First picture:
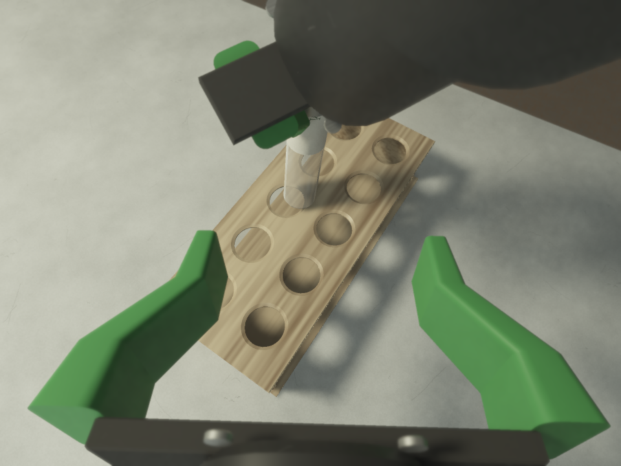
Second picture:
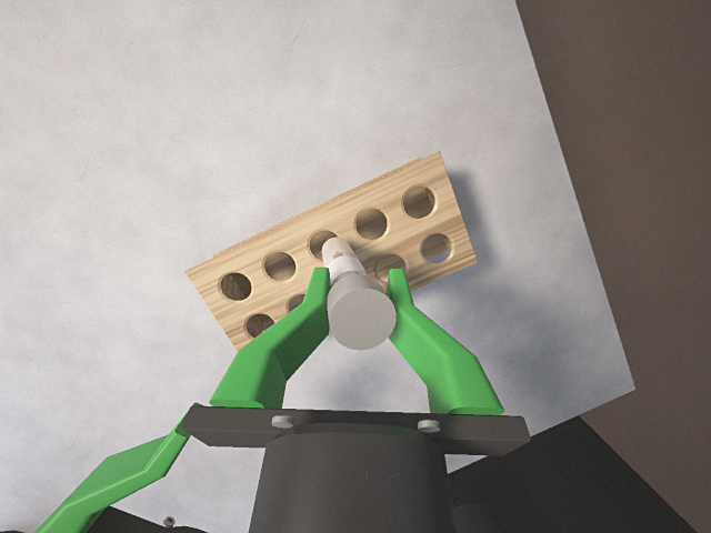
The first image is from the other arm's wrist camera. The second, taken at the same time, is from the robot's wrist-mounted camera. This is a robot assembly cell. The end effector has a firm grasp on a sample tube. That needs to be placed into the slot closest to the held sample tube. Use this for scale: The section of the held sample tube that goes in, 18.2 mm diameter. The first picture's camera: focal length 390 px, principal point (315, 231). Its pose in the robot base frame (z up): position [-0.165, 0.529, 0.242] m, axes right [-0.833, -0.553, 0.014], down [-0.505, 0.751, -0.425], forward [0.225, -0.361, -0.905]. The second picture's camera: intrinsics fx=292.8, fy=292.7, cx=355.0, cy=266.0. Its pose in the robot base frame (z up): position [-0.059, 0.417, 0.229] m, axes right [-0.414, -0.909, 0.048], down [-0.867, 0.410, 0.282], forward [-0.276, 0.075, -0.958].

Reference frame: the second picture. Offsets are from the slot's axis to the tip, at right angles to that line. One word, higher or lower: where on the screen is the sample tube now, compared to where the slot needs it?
lower

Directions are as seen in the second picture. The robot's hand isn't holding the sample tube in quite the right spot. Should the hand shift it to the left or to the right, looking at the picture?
It should shift it to the left.

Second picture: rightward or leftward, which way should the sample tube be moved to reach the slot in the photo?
leftward

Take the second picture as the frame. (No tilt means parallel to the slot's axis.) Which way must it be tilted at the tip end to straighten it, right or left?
right
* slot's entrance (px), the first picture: (286, 199)
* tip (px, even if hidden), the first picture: (299, 196)
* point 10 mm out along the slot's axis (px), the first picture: (285, 190)
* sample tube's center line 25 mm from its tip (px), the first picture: (302, 169)
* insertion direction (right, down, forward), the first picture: [-0.01, 0.43, 0.90]
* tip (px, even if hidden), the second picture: (336, 251)
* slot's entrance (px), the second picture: (325, 246)
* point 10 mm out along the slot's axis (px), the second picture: (324, 249)
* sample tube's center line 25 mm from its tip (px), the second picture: (340, 261)
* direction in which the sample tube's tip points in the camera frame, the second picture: [-0.15, -0.28, 0.95]
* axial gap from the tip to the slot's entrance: 2.3 mm
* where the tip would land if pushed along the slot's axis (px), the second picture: (336, 250)
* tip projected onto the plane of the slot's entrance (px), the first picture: (299, 198)
